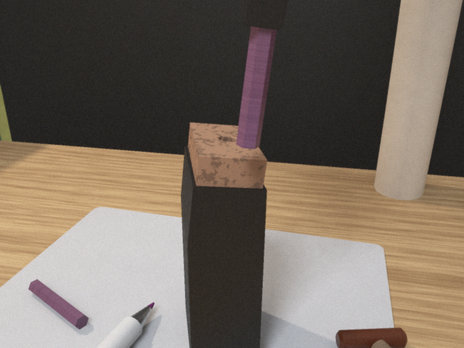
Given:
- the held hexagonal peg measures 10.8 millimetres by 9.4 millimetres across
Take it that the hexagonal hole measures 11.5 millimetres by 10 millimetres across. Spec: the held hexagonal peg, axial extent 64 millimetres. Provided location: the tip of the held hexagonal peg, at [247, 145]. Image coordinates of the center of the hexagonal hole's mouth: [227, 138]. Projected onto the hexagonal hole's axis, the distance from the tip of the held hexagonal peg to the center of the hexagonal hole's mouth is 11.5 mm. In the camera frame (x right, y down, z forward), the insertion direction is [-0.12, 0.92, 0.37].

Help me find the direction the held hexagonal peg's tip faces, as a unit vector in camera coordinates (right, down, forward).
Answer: [-0.12, 0.92, 0.37]

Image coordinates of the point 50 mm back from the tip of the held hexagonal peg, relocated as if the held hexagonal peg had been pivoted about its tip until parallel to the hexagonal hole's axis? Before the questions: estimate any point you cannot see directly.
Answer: [263, 31]

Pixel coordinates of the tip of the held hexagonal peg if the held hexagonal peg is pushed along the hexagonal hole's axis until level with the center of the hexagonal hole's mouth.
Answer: [244, 168]

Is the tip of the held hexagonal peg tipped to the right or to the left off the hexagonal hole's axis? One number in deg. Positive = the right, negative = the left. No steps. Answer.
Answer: 0

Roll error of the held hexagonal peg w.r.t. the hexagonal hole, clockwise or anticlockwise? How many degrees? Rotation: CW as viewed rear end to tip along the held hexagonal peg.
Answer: clockwise, 6°

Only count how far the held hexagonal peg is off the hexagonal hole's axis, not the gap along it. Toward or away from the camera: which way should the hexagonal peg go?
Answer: Away from the camera

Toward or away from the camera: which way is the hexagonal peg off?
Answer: Toward the camera
